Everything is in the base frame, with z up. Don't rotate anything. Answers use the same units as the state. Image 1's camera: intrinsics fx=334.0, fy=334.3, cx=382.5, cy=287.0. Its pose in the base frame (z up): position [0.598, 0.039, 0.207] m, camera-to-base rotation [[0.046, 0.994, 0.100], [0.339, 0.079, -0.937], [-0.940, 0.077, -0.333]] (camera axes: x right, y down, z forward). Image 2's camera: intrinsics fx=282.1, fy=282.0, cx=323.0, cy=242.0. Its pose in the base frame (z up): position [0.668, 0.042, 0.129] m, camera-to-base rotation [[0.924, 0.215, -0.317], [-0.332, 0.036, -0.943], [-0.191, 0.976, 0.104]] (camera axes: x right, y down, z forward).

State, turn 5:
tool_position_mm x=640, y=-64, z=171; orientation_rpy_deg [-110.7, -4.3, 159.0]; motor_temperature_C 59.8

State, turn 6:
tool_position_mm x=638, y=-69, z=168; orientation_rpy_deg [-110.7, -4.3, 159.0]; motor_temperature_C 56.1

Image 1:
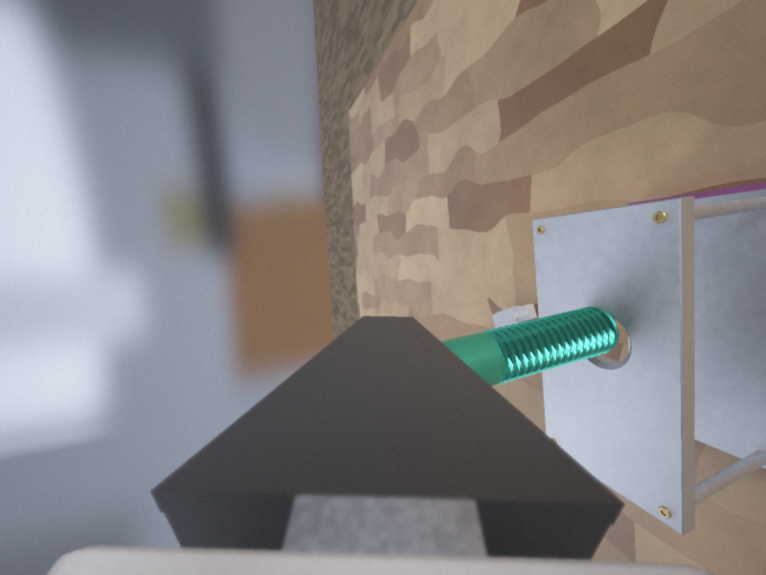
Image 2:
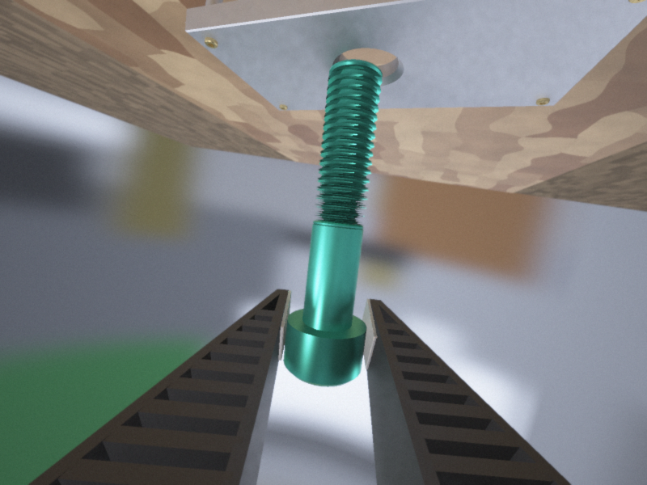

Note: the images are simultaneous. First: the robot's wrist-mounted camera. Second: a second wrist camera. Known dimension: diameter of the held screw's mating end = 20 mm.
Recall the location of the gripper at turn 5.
x=640, y=-64, z=171
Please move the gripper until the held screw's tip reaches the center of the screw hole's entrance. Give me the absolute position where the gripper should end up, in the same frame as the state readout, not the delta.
x=642, y=-68, z=167
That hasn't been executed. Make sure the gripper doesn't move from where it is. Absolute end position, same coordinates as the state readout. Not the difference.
x=638, y=-69, z=168
